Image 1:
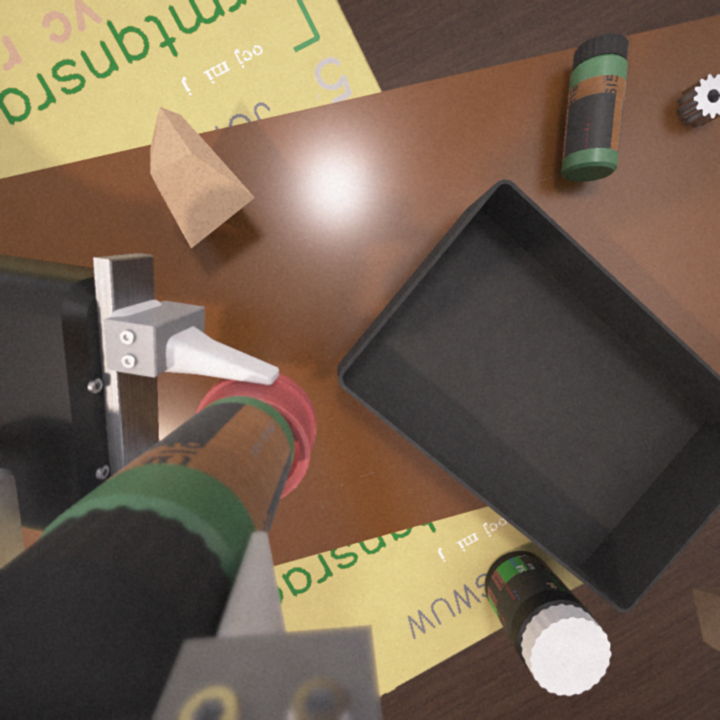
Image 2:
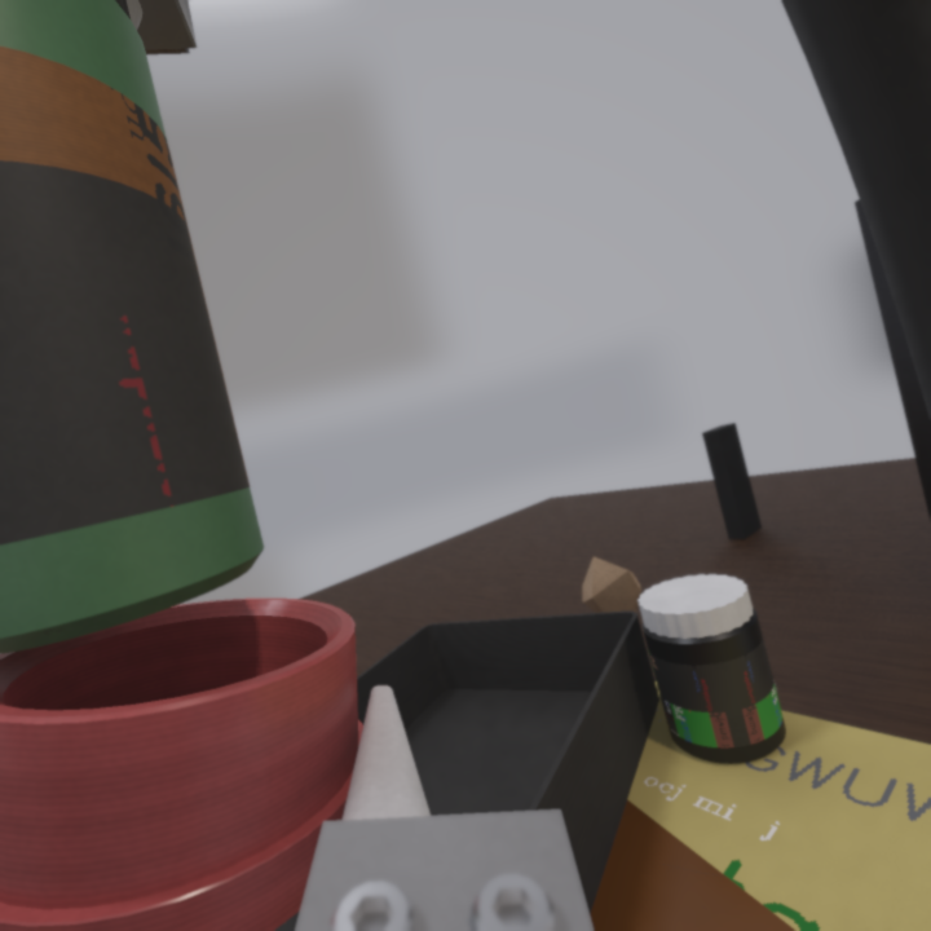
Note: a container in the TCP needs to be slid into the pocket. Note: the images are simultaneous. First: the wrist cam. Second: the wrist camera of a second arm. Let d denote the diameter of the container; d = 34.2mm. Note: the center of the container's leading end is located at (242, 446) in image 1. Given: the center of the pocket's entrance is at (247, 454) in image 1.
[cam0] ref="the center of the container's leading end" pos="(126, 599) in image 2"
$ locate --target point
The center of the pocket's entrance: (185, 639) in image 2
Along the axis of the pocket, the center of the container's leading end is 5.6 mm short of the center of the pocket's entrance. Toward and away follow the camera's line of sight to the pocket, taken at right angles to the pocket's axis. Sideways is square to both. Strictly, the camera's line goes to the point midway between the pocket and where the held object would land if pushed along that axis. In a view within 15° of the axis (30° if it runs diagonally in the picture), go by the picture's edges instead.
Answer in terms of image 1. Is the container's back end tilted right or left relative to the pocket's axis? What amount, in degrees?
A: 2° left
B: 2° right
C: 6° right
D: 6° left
D
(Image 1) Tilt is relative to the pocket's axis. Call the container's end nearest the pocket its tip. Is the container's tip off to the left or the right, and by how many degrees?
The right, 6°
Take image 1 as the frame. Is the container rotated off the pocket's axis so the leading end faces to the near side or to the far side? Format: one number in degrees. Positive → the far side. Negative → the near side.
+9
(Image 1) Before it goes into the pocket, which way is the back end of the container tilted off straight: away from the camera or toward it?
The back end is tilted 9° toward the camera.
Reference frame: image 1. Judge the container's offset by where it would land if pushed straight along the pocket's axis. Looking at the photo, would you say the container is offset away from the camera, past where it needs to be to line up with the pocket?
No
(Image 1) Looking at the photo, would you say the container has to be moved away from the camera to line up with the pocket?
Yes
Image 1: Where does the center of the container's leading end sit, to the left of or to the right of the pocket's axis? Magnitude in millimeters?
left, 2.6 mm
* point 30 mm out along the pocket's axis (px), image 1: (226, 514)
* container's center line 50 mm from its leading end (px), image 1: (180, 532)
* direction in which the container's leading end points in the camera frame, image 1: [-0.03, -0.14, 0.99]
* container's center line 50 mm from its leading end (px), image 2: (21, 197)
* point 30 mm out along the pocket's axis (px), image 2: (177, 404)
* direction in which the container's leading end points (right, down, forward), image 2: [0.21, 0.98, 0.07]
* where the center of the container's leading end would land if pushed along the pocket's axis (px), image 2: (127, 643)
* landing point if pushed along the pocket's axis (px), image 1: (245, 437)
